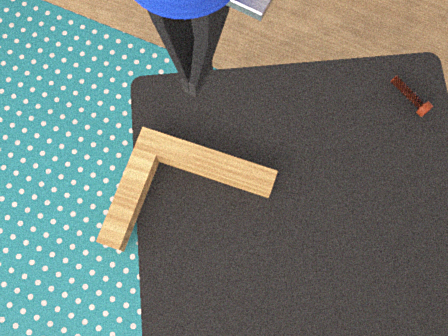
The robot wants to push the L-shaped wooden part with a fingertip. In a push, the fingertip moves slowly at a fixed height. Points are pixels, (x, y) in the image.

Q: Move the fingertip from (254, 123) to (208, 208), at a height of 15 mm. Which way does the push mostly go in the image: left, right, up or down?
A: down

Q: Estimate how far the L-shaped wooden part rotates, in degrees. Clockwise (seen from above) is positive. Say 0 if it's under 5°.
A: 38
